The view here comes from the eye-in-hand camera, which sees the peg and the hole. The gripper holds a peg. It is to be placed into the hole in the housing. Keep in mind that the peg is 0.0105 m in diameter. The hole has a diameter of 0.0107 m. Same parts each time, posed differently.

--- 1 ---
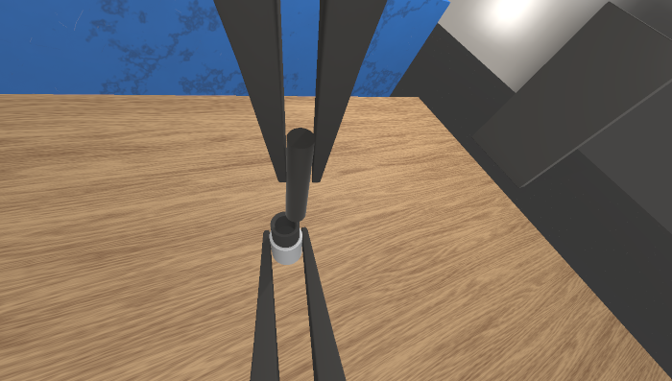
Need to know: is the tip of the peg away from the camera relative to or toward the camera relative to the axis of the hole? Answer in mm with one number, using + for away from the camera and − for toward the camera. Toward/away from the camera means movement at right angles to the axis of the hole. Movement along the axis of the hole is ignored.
4.8
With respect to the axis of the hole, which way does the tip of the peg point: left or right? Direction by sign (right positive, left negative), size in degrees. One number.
-2.3
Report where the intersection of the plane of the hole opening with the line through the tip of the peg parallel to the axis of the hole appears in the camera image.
(295, 215)

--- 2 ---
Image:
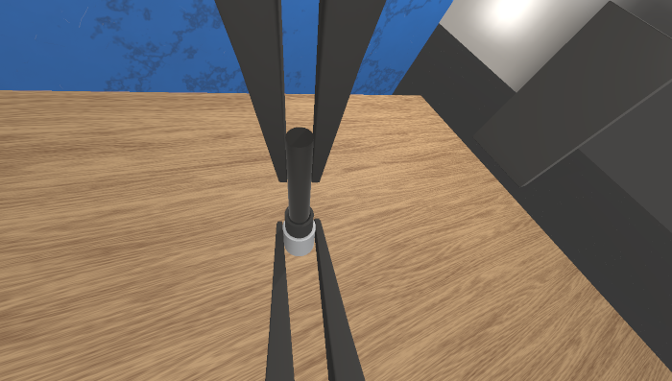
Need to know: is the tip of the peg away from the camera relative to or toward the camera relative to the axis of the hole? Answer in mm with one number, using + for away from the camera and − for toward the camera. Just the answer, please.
0.0
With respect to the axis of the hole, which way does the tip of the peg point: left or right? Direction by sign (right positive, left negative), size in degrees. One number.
0.0
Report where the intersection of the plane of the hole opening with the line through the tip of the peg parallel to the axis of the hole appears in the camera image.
(299, 214)

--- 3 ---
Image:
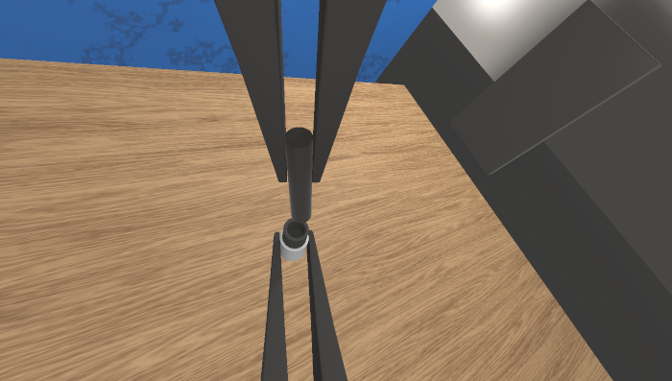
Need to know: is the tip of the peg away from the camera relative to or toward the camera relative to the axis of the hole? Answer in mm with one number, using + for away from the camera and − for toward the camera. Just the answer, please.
-2.0
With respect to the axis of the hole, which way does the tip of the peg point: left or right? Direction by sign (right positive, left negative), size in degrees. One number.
7.8
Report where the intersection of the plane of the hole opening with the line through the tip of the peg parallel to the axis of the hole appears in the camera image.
(296, 232)

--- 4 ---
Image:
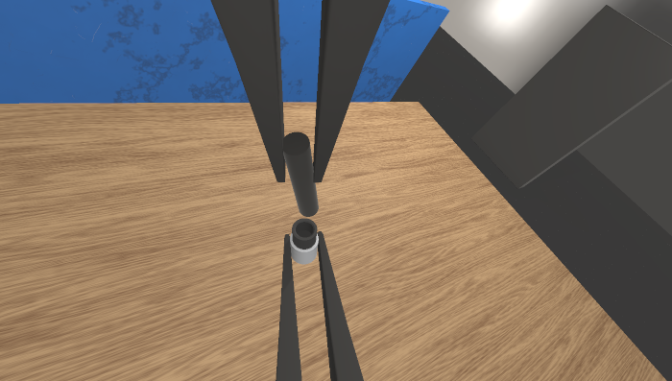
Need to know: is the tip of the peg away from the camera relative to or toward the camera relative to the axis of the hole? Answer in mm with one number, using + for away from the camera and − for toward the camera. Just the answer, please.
-1.8
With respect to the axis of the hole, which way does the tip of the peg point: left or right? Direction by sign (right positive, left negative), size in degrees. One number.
6.4
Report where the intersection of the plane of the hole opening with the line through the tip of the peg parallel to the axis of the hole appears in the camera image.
(307, 231)
